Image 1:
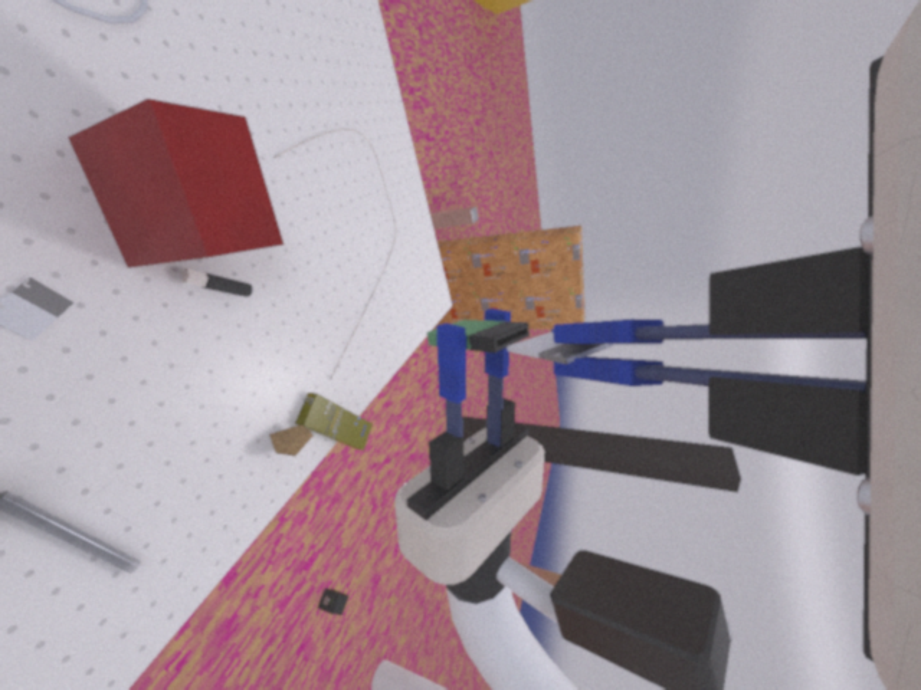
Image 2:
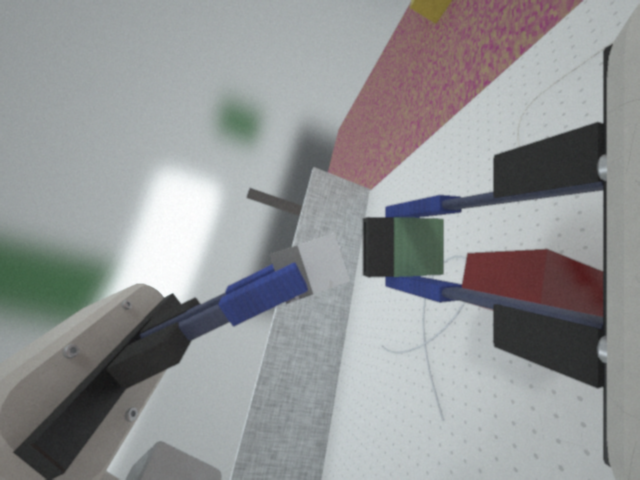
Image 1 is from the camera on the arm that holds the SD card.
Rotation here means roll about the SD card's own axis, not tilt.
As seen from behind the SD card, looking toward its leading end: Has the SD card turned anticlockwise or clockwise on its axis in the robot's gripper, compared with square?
anticlockwise
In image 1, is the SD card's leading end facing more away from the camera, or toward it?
away
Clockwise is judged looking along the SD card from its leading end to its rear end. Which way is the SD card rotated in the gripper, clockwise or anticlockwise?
clockwise
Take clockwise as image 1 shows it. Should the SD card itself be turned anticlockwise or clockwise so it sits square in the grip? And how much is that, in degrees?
clockwise, 14 degrees
